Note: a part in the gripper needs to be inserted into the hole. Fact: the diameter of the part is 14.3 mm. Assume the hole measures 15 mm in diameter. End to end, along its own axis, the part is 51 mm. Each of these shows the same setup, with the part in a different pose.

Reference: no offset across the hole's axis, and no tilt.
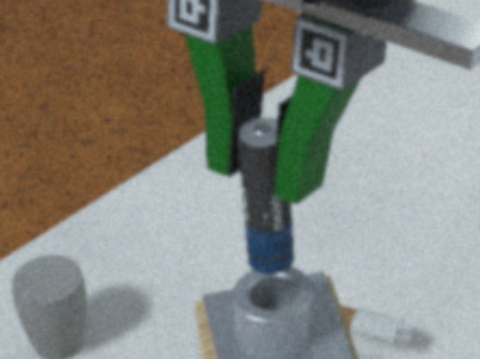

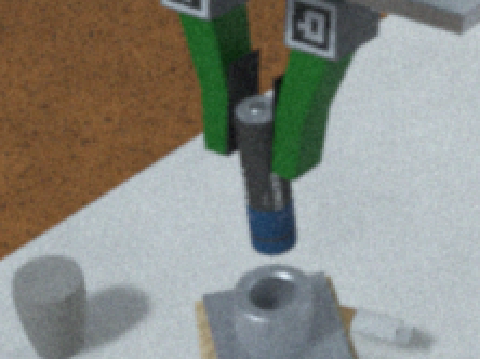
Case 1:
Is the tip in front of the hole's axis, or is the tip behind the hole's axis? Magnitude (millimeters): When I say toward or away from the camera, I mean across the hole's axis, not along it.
2 mm behind
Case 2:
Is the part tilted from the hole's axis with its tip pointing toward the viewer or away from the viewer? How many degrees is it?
2 degrees toward
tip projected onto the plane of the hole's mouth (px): (277,286)

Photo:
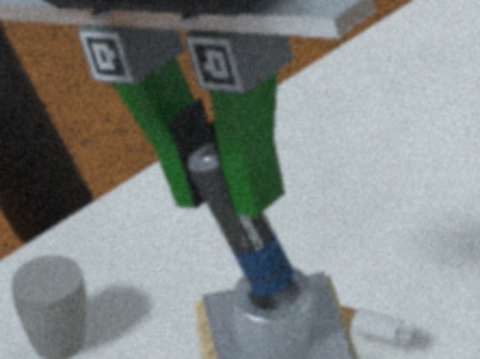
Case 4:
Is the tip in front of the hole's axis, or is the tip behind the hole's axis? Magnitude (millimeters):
0 mm
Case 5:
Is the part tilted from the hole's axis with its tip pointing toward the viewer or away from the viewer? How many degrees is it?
5 degrees toward
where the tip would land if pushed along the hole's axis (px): (273,291)

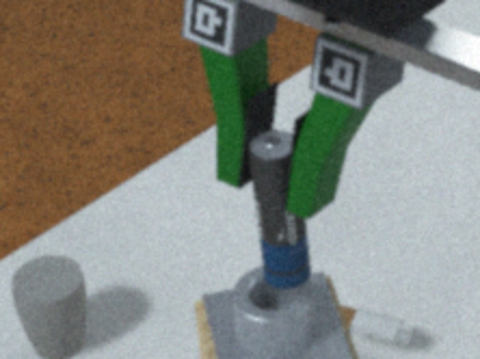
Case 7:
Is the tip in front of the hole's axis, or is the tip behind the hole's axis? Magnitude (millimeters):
5 mm in front
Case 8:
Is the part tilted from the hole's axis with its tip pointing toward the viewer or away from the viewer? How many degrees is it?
2 degrees toward
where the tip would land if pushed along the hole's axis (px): (289,301)
